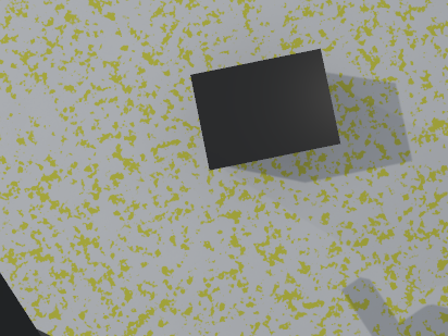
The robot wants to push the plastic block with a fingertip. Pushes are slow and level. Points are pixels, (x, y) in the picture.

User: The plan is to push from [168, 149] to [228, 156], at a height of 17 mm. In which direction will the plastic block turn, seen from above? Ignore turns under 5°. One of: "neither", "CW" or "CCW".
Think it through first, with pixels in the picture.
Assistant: In the picture, it goes mostly right.
The center of mass is at [261, 113].
The push's line passes below the center of mass.
Pushing right, below the center of mass, turns it counterclockwise.
Answer: CCW
